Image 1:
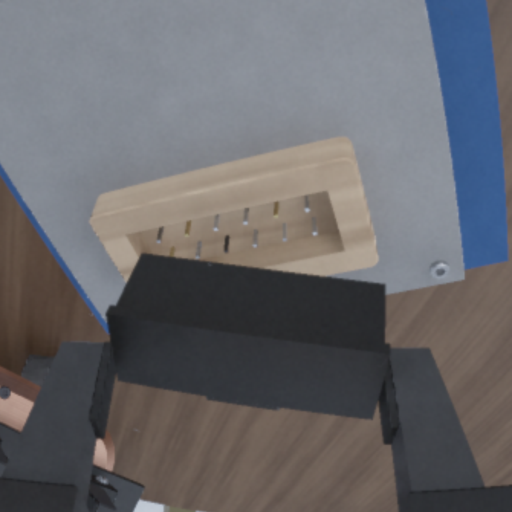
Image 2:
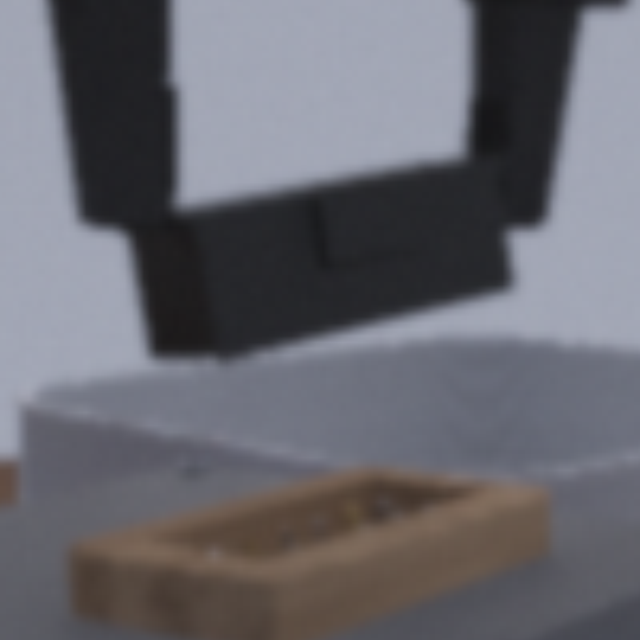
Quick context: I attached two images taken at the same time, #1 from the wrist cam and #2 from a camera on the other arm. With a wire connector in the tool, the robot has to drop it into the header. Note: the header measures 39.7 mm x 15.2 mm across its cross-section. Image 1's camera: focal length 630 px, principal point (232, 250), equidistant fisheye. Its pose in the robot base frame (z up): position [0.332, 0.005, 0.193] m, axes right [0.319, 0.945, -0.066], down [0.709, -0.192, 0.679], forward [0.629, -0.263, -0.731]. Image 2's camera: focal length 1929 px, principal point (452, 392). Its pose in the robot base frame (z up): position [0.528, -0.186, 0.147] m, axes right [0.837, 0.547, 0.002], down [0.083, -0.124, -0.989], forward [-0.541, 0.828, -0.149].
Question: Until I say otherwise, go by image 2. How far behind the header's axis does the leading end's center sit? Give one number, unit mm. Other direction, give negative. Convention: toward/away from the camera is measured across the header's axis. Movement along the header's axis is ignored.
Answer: 7.2

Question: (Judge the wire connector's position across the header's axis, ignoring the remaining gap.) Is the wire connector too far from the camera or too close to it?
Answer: Too far from the camera, by 7.2 mm.

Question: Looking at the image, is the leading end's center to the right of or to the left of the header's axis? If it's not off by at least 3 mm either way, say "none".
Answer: none

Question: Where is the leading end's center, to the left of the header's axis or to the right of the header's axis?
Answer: Right

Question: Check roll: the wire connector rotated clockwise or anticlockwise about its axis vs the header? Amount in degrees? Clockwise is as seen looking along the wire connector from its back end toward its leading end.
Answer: 18° clockwise

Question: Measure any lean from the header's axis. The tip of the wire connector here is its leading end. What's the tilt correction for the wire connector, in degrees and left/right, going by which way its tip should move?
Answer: 9° left

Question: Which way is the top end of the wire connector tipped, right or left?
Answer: It's tipped left.

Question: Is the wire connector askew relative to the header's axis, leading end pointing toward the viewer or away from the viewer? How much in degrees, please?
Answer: 0°
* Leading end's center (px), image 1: (260, 301)
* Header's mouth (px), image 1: (235, 242)
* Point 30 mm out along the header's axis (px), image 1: (223, 370)
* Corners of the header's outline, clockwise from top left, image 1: (125, 234), (327, 190), (345, 251), (156, 287)
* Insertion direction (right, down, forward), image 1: [0.07, -0.68, 0.73]
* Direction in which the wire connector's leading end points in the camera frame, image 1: [0.19, -0.60, 0.77]
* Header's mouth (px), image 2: (325, 514)
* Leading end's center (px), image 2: (338, 324)
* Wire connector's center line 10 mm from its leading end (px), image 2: (323, 233)
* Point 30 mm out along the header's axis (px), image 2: (323, 231)
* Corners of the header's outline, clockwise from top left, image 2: (144, 540), (375, 476), (485, 491), (264, 560)
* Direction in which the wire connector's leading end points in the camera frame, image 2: [0.15, 0.98, 0.16]
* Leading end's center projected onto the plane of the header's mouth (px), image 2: (339, 500)
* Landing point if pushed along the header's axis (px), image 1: (263, 223)

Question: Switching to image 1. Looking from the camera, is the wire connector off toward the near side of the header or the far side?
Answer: Near side

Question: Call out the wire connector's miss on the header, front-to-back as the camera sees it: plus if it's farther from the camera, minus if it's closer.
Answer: -5.2 mm
